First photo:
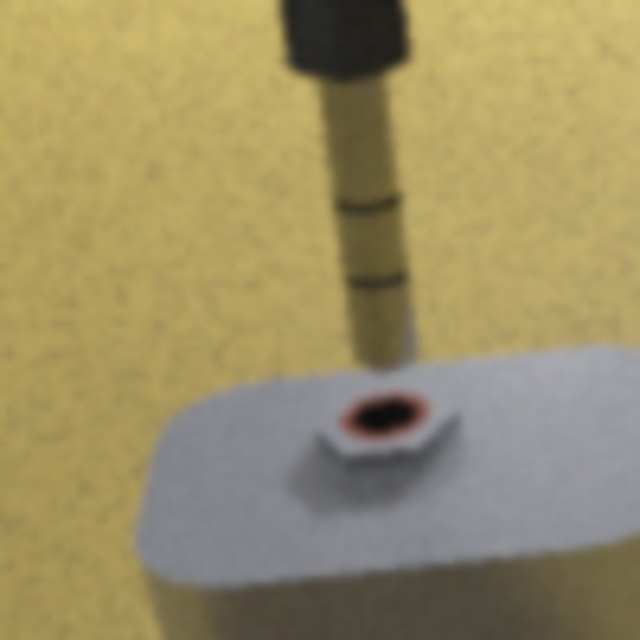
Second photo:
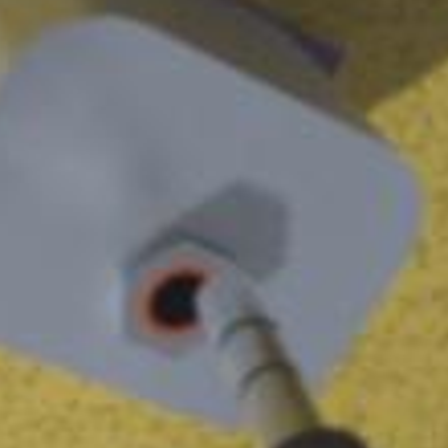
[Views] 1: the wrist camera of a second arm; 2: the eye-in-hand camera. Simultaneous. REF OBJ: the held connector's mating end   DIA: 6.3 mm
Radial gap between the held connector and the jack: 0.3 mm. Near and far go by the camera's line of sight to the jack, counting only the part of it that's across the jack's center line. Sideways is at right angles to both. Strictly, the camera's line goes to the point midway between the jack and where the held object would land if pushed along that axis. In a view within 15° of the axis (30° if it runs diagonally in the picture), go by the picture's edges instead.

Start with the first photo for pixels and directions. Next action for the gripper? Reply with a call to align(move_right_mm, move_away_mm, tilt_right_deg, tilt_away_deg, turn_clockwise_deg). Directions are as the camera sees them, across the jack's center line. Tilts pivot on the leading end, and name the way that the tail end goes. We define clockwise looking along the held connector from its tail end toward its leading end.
align(-1.3, 5.9, -4, -5, 0)
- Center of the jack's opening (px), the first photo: [385, 416]
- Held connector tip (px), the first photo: [387, 363]
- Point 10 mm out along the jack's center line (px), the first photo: [366, 328]
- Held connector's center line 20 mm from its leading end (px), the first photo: [362, 164]
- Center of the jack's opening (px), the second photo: [180, 300]
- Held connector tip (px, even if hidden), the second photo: [225, 293]
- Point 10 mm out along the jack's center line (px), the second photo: [215, 350]
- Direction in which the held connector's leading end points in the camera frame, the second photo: [-0.29, -0.57, 0.77]
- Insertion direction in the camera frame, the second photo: [-0.40, -0.52, 0.76]
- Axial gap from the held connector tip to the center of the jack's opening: 9.2 mm
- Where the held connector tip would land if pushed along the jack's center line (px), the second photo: [192, 248]
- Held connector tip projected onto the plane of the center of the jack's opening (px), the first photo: [404, 444]
